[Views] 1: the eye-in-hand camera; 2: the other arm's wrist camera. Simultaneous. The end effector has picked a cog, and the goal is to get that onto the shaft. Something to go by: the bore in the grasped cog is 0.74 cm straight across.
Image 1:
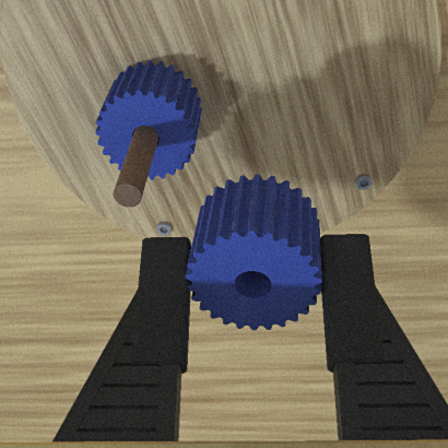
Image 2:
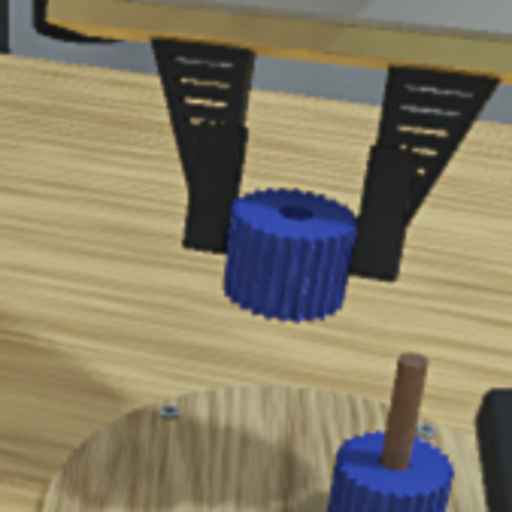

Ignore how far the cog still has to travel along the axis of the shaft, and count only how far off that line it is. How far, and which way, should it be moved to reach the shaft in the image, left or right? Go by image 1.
30.3 mm left
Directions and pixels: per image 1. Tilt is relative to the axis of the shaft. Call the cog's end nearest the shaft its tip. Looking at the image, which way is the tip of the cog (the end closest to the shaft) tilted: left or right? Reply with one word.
right
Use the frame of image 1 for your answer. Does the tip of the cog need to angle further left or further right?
Further left
